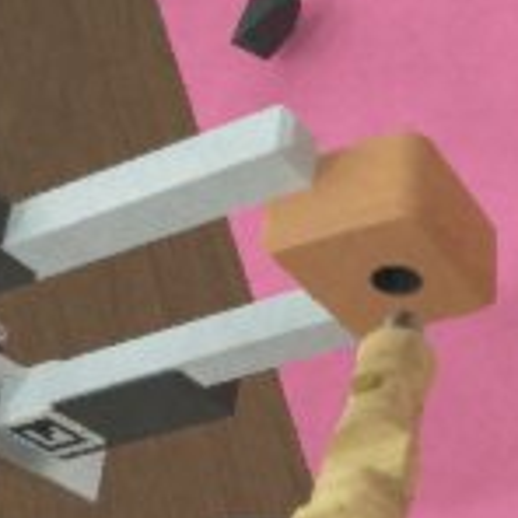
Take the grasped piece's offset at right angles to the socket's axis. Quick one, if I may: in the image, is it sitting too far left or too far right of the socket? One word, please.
right
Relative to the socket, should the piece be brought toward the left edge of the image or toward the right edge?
It should be brought toward the left edge.
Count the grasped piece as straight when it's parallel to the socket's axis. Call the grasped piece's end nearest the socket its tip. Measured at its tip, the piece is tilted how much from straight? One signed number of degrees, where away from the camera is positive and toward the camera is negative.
+27°
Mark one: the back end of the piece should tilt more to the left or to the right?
right
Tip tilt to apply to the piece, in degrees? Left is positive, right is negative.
+6°
